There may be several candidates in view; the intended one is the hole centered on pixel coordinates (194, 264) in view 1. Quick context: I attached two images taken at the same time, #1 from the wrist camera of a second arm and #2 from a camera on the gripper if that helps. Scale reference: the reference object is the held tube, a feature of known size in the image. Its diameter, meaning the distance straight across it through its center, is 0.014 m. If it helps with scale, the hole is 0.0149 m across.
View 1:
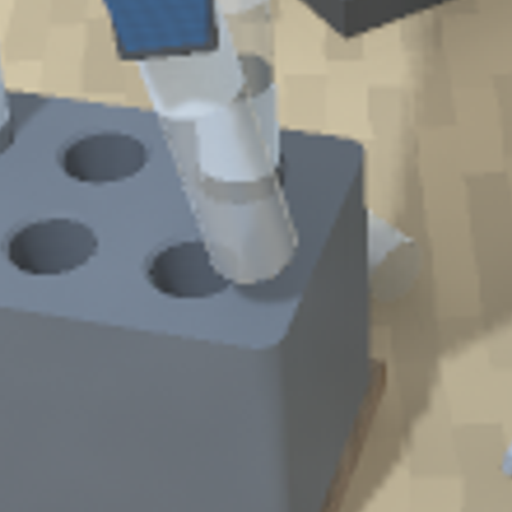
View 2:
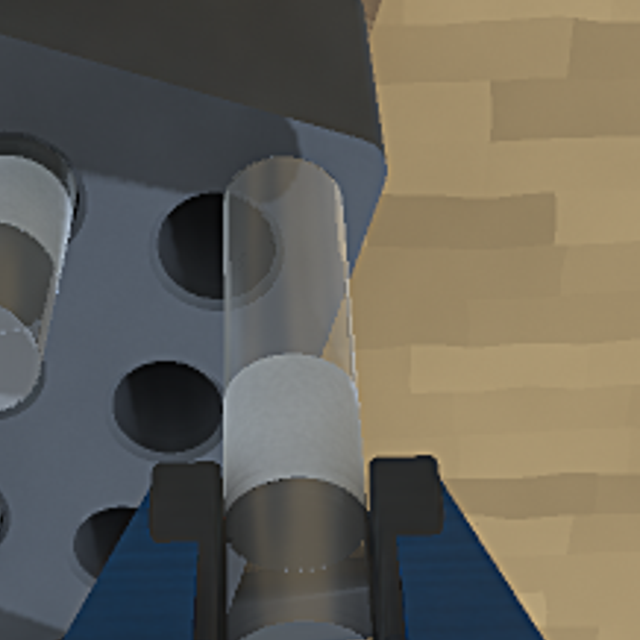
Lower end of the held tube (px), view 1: x=256, y=256
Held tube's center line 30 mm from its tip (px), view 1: x=204, y=108
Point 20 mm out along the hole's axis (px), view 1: x=184, y=167
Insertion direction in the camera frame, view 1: [0.04, 0.75, 0.66]
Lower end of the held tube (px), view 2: x=282, y=201
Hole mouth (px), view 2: x=216, y=251
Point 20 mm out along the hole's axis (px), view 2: x=212, y=332
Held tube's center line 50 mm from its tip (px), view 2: x=296, y=522
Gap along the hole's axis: 8.1 mm
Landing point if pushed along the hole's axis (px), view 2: x=282, y=171
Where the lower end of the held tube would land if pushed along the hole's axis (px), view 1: x=259, y=294
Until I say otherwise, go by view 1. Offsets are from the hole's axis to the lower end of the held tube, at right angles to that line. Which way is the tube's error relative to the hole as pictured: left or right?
Right
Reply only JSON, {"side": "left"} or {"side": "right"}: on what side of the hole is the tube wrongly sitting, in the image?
{"side": "right"}
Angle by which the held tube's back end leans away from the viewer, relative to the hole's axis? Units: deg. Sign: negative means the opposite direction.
0
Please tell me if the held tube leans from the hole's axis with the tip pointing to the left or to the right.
Right
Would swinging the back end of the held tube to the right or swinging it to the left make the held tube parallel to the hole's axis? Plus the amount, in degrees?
Right, 12 degrees
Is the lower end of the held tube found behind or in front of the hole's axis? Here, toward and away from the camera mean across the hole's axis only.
In front
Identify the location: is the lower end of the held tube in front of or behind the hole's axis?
In front
